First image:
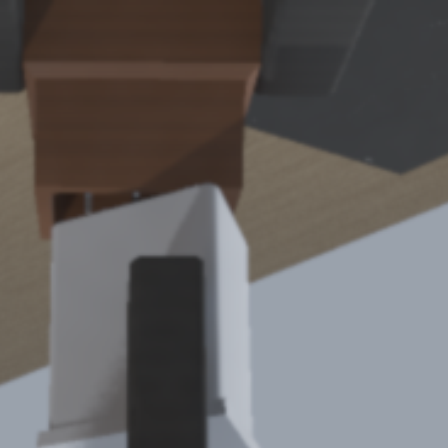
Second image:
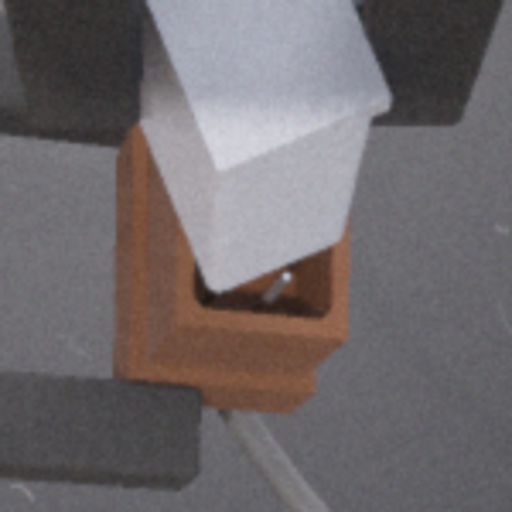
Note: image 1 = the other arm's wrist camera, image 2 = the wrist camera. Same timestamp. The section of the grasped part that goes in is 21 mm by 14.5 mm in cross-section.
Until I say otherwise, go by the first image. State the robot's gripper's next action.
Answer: Swing the grasped part's back end 15° further from the camera, pivoting on its leading end. Roll it 23° clockwise, as seen from its back end. Move the grasped part 2.0 mm to the left and 3.9 mm further from the camera. Then slide it straight in.
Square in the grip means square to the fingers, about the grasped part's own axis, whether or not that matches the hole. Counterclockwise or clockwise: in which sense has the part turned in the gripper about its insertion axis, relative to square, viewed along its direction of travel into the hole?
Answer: Counterclockwise
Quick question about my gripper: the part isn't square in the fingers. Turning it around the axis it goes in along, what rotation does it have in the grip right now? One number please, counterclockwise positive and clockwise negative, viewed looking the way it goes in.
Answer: 23°
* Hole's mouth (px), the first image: (135, 216)
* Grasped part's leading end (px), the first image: (150, 236)
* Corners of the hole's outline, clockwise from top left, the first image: (48, 192), (226, 194), (213, 237), (53, 235)
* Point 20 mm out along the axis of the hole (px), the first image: (131, 374)
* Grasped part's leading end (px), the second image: (239, 170)
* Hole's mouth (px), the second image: (265, 209)
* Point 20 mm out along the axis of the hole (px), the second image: (333, 121)
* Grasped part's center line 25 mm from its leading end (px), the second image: (249, 36)
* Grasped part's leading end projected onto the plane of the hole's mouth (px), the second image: (228, 186)
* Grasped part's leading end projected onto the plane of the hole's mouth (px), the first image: (151, 204)
